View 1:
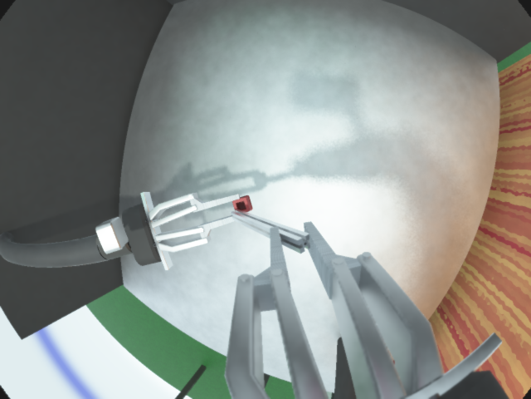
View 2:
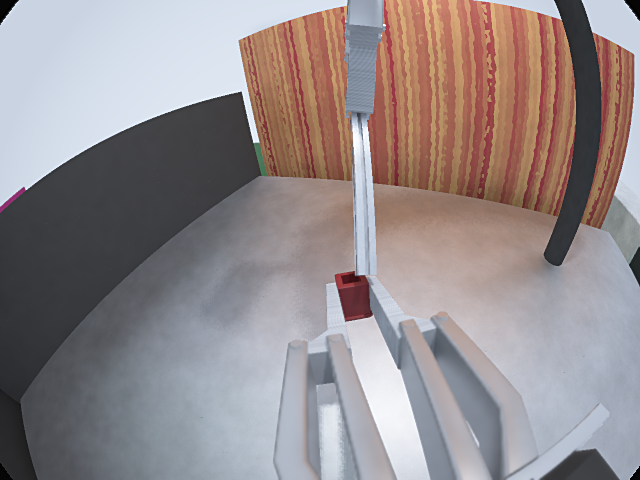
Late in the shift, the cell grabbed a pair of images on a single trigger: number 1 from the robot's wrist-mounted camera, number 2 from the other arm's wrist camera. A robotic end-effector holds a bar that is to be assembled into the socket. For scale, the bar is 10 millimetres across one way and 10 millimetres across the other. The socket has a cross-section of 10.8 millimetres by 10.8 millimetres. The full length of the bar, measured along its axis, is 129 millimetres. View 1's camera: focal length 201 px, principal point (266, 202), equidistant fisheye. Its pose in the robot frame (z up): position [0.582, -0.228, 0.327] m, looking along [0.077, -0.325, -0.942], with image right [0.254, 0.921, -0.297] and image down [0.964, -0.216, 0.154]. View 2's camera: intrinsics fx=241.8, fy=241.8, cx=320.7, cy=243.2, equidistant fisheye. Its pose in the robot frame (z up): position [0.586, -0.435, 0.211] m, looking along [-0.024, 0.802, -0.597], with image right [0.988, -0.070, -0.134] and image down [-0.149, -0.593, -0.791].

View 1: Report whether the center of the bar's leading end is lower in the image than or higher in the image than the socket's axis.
Lower

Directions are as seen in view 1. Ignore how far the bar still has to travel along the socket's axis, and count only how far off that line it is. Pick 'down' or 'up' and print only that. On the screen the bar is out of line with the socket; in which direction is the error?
down

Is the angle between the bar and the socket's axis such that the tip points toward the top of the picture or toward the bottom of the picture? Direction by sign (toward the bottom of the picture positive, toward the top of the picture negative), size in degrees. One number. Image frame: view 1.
-1.0

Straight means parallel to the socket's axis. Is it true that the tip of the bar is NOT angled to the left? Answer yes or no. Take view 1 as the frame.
no

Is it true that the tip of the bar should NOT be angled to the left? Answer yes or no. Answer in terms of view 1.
yes

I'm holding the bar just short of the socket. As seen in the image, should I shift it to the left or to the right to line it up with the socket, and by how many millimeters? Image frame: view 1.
To the right, 6 mm

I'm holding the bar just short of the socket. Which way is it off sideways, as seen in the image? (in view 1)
Left.
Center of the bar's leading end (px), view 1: (235, 214)
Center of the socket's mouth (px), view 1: (240, 206)
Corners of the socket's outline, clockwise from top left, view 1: (235, 203), (243, 200), (246, 209), (238, 211)
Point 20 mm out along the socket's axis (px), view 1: (238, 208)
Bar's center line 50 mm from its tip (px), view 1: (252, 222)
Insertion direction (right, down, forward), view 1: [0.02, -0.09, 1.00]
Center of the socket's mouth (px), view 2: (350, 278)
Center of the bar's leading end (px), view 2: (365, 275)
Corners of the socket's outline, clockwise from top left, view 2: (340, 275), (358, 272), (361, 281), (343, 284)
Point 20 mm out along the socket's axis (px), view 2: (347, 246)
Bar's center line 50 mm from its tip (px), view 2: (362, 188)
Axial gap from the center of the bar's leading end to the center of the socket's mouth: 5 mm
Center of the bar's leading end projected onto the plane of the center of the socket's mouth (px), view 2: (366, 283)
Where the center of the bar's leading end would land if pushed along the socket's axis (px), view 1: (236, 213)

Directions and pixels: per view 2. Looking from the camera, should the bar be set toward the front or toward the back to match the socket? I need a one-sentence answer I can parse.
It should be set toward the back.

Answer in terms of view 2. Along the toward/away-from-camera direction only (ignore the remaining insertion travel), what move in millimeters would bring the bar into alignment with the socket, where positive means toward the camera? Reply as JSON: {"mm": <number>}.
{"mm": -7}
